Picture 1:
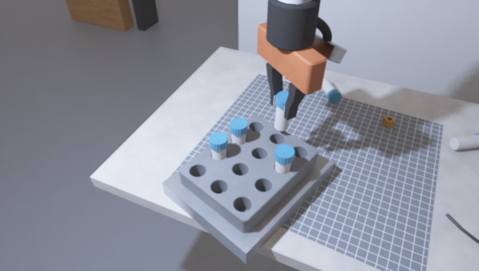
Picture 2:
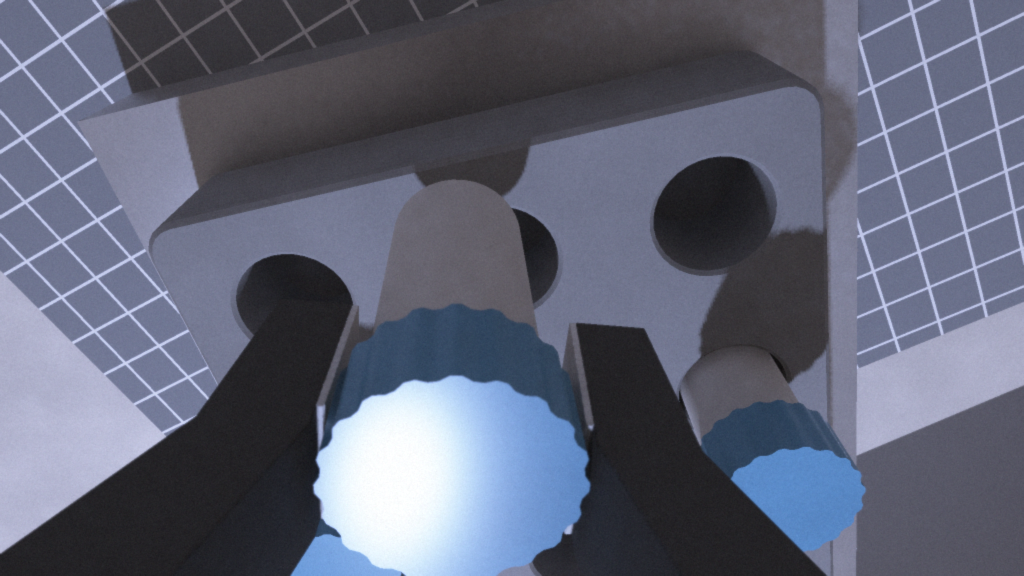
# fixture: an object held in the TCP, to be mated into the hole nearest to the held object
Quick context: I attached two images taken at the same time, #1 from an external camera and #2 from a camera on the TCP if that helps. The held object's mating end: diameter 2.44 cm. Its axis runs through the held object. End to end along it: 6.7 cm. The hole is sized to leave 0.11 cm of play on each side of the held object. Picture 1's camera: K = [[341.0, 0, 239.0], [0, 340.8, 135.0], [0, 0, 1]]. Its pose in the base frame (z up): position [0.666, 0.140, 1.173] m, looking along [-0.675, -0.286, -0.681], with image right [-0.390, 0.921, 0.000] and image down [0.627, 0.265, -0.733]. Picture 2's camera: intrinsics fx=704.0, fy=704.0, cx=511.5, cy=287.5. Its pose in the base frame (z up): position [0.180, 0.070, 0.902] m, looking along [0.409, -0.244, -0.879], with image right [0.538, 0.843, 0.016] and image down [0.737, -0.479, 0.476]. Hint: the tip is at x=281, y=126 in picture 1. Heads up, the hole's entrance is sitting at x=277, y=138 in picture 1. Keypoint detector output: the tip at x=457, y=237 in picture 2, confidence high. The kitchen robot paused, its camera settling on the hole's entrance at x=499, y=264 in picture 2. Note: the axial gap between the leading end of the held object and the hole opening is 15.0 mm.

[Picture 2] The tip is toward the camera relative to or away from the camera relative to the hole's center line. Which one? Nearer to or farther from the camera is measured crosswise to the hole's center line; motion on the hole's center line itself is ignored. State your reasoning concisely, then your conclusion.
Picture 2: tip at x=457, y=237, hole at x=499, y=264
Picture 1: tip at x=281, y=126, hole at x=277, y=138
Let g be the gap along the axis, d the offset away from picture 2's camera, and s the offset to the right in picture 2
s ≈ -8.9 mm
In picture 2 it looks -5.2 mm out along the axis: 0.45 g + 0.89 d + 0.06 s = -5.2
In picture 1 it looks 21.2 mm out along the axis: 0.73 g - 0.43 d - 0.53 s = 21.2
Solving: g = 15.0 mm, d = -12.8 mm
Final answer: toward
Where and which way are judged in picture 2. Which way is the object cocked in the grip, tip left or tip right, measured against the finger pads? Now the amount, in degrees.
3 degrees left
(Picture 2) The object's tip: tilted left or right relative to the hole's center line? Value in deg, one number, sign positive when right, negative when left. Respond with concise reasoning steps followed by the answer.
Tip at x=457, y=237
50 mm back along its center line: x=455, y=394
If it were straight, that would be at x=437, y=394
The difference has a component of 17.6 px right
At about 7.6 px/mm, that's 17.6 / 7.6 = 2.3 mm
Its back end leans asin(2.3 / 50) = 3° that way, so its tip points left
Final answer: -3
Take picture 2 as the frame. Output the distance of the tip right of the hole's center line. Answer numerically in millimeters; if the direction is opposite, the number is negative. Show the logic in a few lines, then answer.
Tip at x=457, y=237, hole at x=499, y=264
Gap along the axis ≈ 15.0 mm
Pushed straight in, it lands at x=461, y=208
Its miss has a component of 40.9 px left
Scale that way ≈ 4.6 px/mm
Offset = 40.9 / 4.6 = 8.9 mm
Final answer: -8.9
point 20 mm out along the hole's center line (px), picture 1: x=278, y=129
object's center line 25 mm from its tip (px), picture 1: x=282, y=116
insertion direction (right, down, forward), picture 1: [0.00, 0.73, 0.68]
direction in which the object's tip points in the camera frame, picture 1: [-0.02, 0.70, 0.71]
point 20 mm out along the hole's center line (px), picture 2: x=498, y=309
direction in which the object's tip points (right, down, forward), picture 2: [-0.06, -0.48, 0.88]
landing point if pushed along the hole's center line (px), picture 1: x=280, y=132
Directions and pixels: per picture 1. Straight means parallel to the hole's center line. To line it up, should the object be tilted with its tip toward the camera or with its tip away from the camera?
Tilt it 2° with its tip toward the camera.
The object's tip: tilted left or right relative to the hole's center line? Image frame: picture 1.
left
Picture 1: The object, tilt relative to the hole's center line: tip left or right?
left
